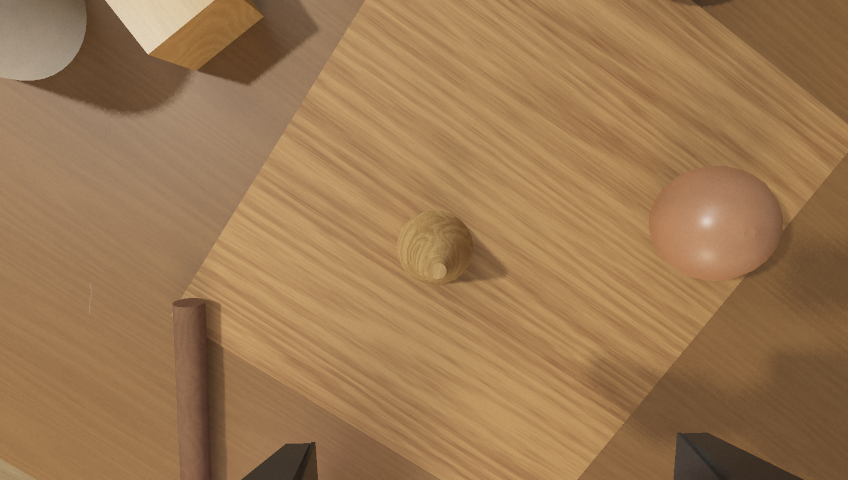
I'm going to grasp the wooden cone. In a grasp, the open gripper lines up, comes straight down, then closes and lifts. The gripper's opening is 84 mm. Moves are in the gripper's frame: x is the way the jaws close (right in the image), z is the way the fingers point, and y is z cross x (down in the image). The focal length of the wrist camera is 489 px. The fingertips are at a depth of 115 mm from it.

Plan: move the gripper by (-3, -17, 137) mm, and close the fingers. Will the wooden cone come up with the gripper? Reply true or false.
true

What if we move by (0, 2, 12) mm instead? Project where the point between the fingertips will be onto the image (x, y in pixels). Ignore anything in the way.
(489, 442)

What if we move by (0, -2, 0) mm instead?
(496, 456)
